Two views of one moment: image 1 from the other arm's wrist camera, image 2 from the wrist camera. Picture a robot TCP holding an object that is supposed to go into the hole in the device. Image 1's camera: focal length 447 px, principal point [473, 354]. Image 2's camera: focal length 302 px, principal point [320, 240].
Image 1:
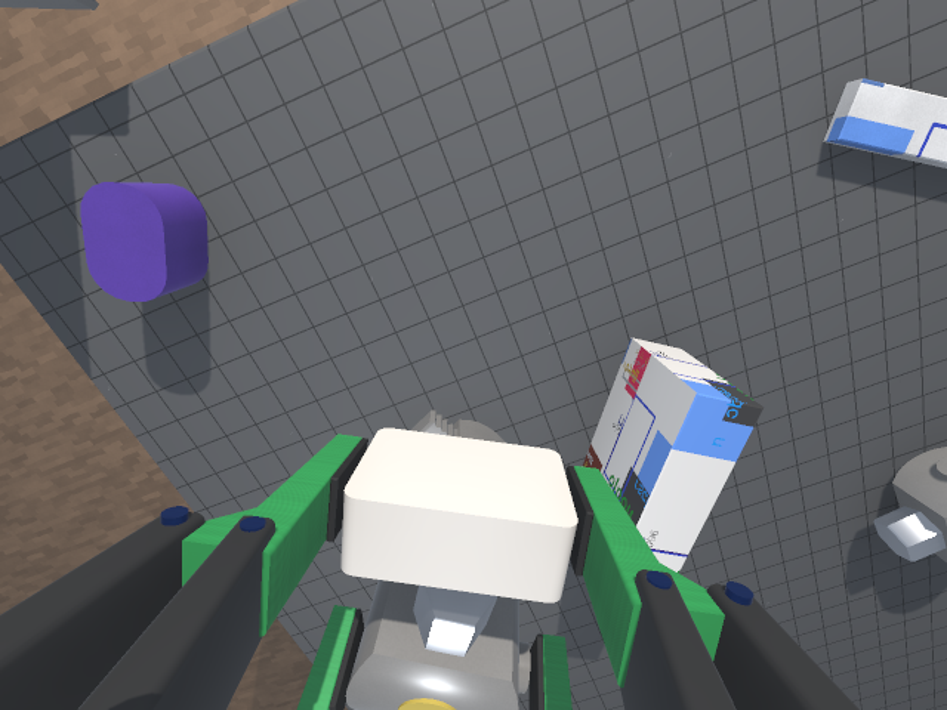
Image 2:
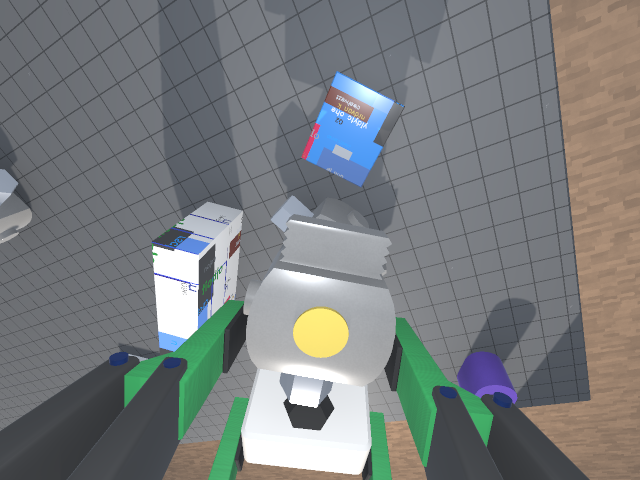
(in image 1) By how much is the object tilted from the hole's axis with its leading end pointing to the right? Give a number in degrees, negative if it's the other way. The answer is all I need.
6
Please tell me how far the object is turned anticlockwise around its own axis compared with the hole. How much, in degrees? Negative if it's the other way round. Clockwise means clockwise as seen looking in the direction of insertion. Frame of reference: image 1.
0
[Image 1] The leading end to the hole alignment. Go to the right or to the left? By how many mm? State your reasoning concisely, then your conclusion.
Leading end at [459, 587], hole at [455, 550]
Gap along the axis ≈ 14.3 mm
Pushed straight in, it lands at [464, 551]
Its miss has a component of 9.2 px to the right
Scale that way ≈ 3.18 px/mm
Offset = 9.2 / 3.18 = 2.9 mm
Answer: 2.9 mm left
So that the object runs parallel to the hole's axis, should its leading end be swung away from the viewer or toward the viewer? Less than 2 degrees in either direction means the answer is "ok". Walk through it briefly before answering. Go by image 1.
Leading end at [459, 587]
50 mm back along its center line: [436, 658]
If it were straight, that would be at [443, 700]
The difference has a component of 36.6 px away from the viewer
At about 2.65 px/mm, that's 36.6 / 2.65 = 13.8 mm
Its tail end leans asin(13.8 / 50) = 16° that way, so its leading end points toward the viewer
Answer: Away
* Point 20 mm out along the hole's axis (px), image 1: [448, 600]
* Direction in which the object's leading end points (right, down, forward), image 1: [0.19, -0.82, -0.54]
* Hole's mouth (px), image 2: [308, 405]
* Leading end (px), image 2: [304, 388]
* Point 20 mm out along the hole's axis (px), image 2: [311, 382]
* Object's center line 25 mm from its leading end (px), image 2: [314, 344]
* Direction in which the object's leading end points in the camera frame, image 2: [-0.19, 0.95, 0.27]
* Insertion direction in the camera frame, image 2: [-0.08, 0.85, 0.52]
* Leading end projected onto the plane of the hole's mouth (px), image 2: [303, 404]
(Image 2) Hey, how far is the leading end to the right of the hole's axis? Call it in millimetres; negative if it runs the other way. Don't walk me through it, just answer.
-2.9
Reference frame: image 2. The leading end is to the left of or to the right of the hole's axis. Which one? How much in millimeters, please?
2.9 mm left
